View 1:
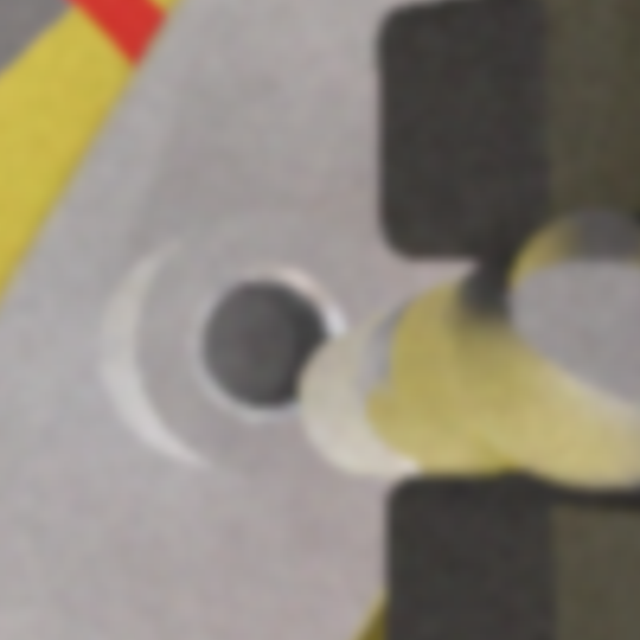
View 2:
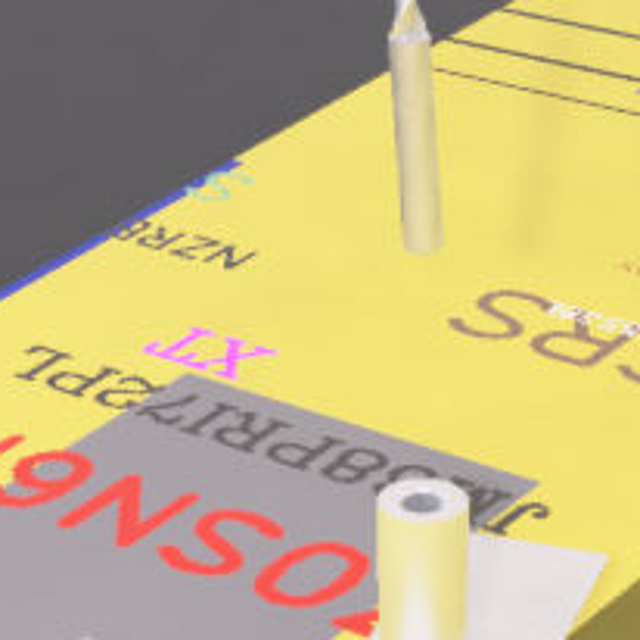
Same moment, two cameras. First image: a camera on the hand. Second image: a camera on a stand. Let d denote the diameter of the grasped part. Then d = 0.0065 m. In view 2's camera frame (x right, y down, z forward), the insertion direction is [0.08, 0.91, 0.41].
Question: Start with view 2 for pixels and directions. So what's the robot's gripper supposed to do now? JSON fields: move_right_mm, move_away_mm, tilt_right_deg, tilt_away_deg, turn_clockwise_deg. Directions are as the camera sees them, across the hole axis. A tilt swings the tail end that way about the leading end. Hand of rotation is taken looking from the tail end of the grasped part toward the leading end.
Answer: {"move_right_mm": -0.5, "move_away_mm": 2.9, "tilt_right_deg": 3, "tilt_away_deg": -1, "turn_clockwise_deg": 0}
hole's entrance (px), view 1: [268, 344]
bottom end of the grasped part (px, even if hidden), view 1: [372, 400]
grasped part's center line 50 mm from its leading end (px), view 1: [491, 374]
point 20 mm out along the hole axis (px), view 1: [306, 341]
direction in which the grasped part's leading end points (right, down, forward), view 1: [-0.13, 0.02, 0.99]
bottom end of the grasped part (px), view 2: [423, 248]
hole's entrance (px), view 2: [422, 500]
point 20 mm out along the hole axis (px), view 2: [421, 394]
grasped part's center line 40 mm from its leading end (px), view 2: [407, 16]
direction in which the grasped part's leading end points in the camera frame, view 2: [0.14, 0.91, 0.39]
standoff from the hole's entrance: 48.1 mm
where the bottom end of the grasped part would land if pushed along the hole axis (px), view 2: [425, 508]
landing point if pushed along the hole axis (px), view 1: [265, 394]
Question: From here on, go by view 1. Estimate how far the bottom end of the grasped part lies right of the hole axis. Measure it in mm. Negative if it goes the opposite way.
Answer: -0.2
